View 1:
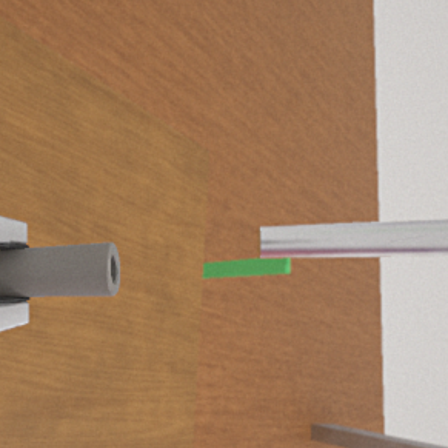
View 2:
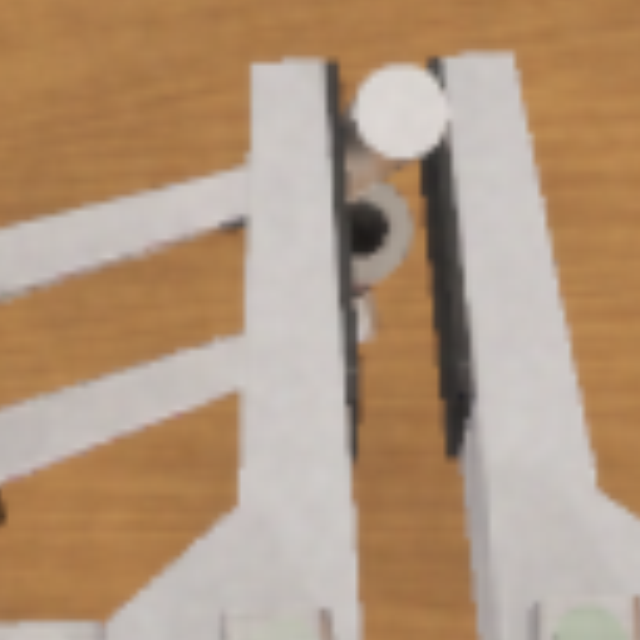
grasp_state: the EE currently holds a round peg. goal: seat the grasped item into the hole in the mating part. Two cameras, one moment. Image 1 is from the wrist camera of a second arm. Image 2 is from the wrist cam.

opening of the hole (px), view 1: (114, 269)
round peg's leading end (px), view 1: (259, 242)
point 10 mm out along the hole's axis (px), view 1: (156, 267)
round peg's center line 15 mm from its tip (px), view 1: (349, 240)
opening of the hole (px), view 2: (360, 228)
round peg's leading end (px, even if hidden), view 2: (324, 184)
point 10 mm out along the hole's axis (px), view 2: (365, 222)
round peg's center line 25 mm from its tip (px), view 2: (343, 166)
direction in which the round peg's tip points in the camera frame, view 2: [-0.04, 0.08, 1.00]
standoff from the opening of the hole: 31 mm
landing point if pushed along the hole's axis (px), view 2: (314, 207)
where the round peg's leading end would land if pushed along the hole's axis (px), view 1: (108, 251)
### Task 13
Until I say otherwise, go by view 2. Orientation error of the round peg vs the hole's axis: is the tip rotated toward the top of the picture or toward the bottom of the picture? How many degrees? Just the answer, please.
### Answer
up, 1.4 degrees
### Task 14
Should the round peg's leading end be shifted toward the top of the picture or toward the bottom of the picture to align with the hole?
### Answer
down
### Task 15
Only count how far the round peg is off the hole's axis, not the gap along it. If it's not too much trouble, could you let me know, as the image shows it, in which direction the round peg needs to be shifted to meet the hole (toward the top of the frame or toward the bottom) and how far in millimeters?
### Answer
Toward the bottom of the frame, 3 mm
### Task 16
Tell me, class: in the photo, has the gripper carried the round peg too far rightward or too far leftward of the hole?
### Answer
It has carried it too far leftward.
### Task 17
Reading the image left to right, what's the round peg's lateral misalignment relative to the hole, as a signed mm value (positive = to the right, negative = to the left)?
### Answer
-6 mm
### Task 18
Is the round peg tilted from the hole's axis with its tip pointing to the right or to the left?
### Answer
left
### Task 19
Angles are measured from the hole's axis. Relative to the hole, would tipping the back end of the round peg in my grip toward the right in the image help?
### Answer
No
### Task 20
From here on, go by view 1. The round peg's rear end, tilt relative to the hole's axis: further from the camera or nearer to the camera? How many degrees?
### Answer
further, 1.3 degrees
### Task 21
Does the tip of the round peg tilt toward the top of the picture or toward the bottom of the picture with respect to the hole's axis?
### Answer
up
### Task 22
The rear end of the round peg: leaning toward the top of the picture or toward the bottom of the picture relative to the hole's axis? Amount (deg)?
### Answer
down, 1.9 degrees
